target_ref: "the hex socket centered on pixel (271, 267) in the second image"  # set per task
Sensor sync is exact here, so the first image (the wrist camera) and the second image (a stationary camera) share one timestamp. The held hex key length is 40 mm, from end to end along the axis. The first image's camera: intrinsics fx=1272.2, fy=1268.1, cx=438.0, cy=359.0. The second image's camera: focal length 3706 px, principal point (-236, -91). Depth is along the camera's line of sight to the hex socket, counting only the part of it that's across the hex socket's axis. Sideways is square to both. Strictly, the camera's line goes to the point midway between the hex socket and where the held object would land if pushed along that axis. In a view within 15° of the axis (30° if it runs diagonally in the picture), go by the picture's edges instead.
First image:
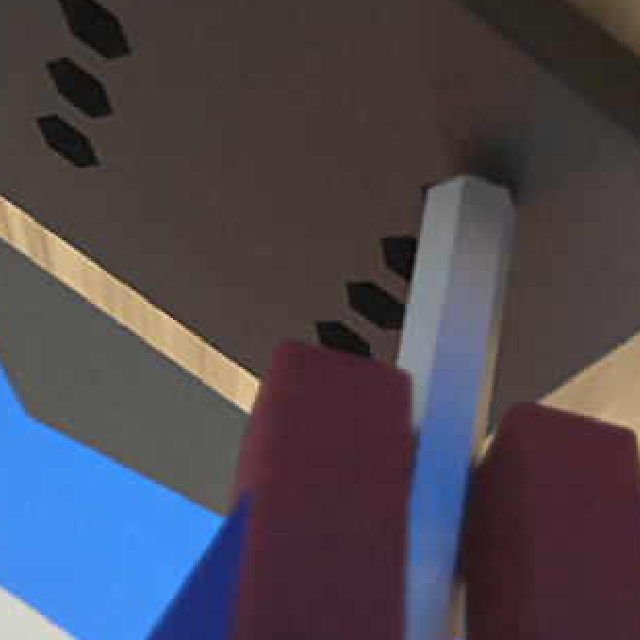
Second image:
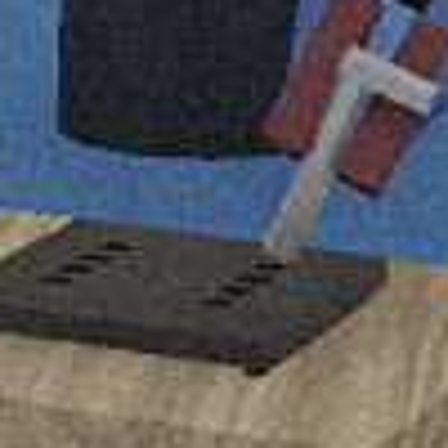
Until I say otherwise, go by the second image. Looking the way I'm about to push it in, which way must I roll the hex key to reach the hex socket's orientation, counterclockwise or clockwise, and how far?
Clockwise, 4°.
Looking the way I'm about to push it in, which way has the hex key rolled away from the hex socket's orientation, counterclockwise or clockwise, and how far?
Counterclockwise, 4°.
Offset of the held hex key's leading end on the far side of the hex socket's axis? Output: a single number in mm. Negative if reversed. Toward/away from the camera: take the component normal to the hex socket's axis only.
3.9
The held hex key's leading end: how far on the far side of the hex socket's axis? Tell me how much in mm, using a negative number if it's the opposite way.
3.9
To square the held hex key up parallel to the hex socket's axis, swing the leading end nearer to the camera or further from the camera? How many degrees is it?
Nearer, 7°
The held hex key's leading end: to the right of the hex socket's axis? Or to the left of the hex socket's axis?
Right
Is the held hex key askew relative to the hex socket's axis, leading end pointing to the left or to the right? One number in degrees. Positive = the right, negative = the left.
-20
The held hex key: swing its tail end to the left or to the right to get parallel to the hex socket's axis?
Left
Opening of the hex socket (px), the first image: (459, 213)
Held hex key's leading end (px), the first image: (473, 197)
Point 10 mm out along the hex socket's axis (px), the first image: (387, 318)
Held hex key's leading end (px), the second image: (279, 256)
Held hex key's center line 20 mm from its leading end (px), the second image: (323, 154)
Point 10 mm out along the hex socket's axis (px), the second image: (273, 210)
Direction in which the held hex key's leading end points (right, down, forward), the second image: [-0.34, 0.89, 0.31]
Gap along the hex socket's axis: 1.1 mm
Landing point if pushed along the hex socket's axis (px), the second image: (278, 262)
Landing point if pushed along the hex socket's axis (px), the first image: (481, 185)
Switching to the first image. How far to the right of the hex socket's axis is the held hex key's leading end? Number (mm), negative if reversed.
0.2
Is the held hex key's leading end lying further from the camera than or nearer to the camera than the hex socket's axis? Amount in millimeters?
Nearer, 4.1 mm
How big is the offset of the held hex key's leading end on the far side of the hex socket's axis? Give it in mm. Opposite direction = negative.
-4.1
